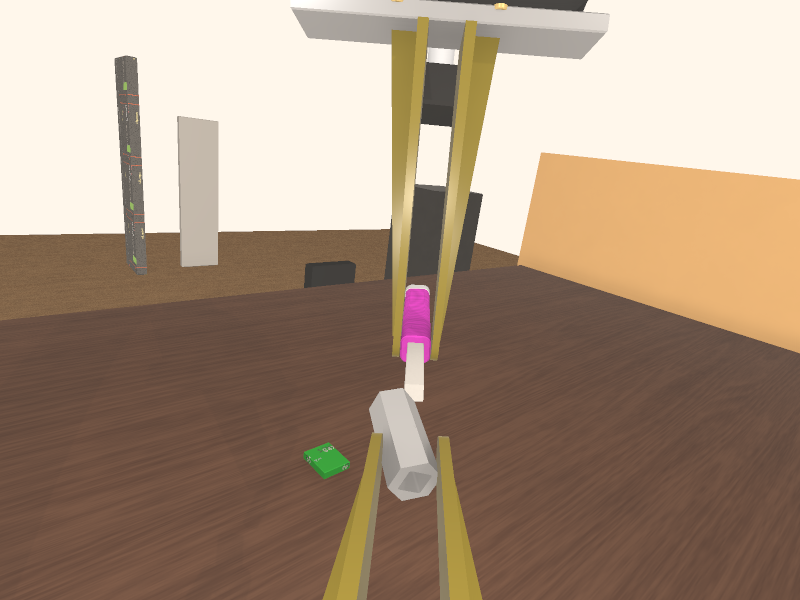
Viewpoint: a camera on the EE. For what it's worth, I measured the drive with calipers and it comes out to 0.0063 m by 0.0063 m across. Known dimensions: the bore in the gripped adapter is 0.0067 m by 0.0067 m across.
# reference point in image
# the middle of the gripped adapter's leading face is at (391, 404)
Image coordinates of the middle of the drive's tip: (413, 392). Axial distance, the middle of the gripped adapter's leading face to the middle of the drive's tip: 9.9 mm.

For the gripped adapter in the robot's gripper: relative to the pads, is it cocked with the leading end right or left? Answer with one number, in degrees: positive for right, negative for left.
-15.5
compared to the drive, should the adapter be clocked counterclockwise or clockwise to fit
counterclockwise
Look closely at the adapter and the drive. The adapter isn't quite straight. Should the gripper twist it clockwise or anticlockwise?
anticlockwise
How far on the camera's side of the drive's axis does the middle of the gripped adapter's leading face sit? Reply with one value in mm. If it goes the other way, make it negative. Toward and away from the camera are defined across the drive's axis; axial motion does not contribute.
+1.5
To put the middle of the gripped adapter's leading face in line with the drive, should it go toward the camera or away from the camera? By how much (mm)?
1.5 mm away
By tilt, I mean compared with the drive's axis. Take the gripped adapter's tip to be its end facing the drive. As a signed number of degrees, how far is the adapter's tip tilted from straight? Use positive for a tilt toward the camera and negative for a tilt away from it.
+8.0°
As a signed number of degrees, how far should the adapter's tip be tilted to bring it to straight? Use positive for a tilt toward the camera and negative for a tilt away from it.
-8.0°
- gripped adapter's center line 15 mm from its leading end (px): (402, 440)
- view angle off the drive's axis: 32.2 deg
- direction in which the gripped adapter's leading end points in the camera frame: [-0.22, -0.48, 0.85]
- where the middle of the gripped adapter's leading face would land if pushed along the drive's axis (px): (393, 387)
